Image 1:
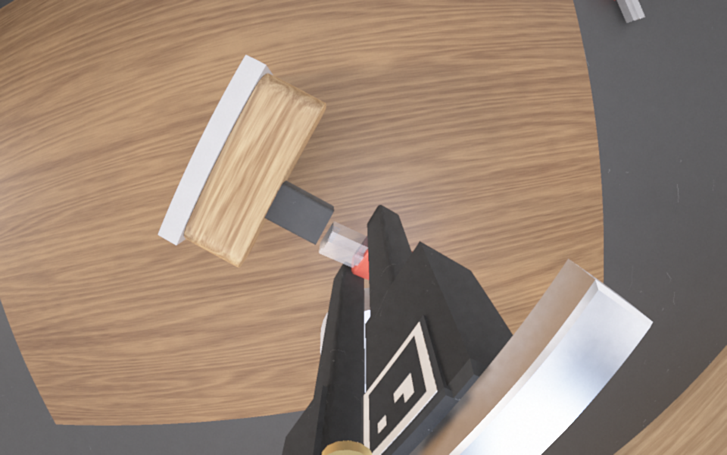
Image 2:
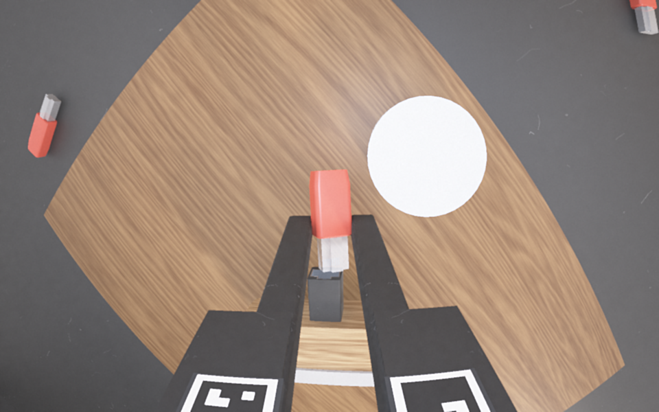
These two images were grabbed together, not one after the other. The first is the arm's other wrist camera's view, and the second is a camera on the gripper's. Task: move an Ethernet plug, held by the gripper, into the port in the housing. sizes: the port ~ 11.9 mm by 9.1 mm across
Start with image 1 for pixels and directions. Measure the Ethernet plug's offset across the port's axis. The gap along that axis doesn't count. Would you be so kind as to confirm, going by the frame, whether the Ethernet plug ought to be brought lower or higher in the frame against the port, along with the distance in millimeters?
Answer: Higher, 4 mm

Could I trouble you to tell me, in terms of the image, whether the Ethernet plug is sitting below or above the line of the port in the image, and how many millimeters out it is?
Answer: Below, 4 mm

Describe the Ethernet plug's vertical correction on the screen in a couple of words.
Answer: Move it up

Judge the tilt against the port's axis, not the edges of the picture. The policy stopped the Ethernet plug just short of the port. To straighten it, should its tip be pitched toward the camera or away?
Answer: Its tip should be pitched away from the camera.

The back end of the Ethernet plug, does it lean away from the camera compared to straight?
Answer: Yes

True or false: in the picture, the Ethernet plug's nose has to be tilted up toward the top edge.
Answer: True

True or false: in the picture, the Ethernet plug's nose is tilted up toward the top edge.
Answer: False
